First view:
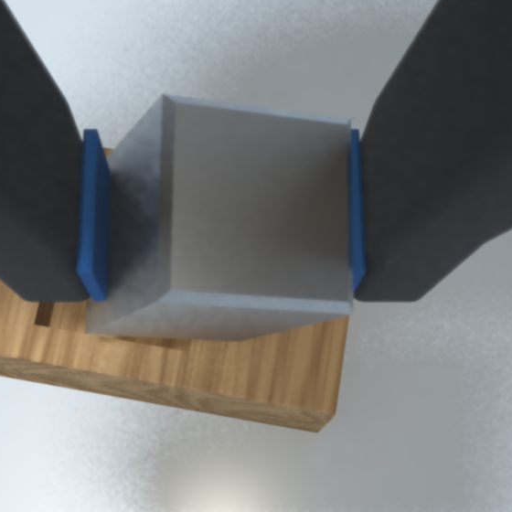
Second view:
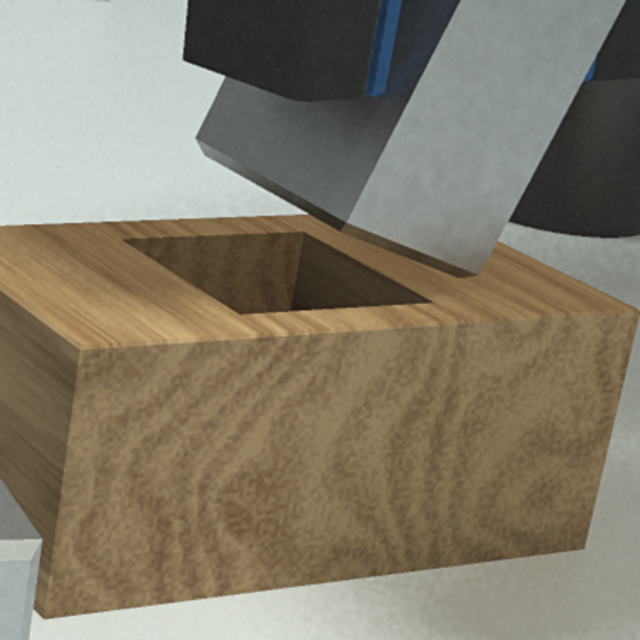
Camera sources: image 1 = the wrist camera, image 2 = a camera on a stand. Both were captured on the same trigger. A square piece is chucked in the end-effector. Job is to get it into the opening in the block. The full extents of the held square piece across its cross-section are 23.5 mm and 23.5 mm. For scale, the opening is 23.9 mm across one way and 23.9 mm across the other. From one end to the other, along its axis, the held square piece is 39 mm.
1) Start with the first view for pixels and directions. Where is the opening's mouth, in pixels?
(126, 263)
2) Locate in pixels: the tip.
(164, 259)
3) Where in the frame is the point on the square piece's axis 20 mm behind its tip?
(207, 234)
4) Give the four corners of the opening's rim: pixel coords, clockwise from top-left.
(68, 178), (216, 203), (188, 351), (33, 324)
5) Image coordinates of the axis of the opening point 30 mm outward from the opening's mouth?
(104, 200)
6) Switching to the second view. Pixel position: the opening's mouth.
(274, 270)
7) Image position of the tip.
(331, 216)
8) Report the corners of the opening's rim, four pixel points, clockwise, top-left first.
(120, 239), (304, 231), (434, 302), (239, 314)
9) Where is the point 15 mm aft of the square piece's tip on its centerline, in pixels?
(397, 87)
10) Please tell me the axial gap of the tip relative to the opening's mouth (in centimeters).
0.57
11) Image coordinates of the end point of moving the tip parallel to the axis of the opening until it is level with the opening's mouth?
(322, 267)
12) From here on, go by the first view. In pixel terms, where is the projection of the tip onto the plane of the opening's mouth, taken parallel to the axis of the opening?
(166, 269)
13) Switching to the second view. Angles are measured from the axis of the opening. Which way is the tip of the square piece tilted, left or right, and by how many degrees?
Left, 17 degrees
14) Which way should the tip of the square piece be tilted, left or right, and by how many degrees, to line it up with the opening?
Right, 17 degrees
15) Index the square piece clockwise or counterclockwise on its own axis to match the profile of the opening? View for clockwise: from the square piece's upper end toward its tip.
clockwise
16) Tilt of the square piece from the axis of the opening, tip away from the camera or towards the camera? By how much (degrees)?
11° towards
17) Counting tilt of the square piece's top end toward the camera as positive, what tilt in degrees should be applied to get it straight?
11°
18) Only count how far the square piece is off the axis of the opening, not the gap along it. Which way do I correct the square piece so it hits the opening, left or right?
left
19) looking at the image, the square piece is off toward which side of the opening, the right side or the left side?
the right side
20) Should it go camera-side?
Yes.
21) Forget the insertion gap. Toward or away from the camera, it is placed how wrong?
Too far away from the camera
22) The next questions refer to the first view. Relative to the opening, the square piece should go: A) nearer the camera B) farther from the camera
B
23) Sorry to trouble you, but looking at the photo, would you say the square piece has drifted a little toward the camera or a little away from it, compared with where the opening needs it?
toward
